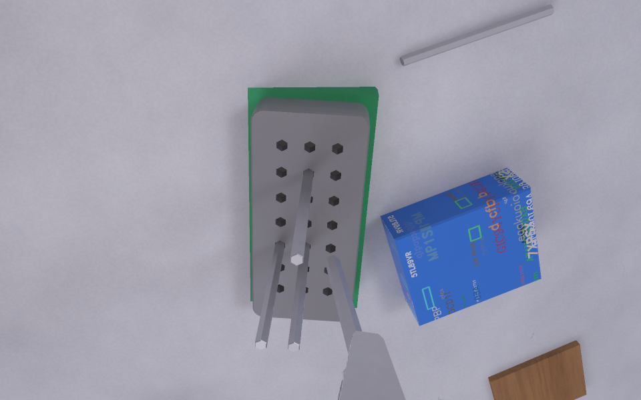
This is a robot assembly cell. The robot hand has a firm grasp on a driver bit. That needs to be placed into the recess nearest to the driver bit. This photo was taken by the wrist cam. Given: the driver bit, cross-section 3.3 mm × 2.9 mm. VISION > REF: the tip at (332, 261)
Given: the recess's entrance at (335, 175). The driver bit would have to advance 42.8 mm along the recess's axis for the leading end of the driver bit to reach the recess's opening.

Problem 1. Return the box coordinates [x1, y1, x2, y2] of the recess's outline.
[330, 170, 341, 180]

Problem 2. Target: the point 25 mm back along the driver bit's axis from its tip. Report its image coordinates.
(348, 319)

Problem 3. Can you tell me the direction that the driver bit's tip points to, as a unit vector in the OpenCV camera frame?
[-0.10, -0.31, 0.94]

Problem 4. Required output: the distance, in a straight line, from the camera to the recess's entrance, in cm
15.8 cm

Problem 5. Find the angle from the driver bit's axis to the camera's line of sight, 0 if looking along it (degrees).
26°

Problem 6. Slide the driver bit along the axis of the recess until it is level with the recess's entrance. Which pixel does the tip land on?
(334, 179)

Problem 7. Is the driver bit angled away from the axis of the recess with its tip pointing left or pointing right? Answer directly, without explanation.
Left

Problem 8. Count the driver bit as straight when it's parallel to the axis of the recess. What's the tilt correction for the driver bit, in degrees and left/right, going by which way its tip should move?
8° right

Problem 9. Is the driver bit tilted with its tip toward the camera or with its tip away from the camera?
It's tilted 9° with its tip away from the camera.

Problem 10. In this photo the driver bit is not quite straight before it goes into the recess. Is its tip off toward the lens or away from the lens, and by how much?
Away from the lens, 9°

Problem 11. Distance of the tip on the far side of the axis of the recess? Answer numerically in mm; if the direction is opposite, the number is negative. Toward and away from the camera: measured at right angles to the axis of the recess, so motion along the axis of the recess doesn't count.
1.3

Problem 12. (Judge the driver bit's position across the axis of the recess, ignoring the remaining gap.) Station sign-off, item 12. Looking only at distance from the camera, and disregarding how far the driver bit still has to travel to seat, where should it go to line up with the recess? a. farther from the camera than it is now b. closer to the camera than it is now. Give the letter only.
b
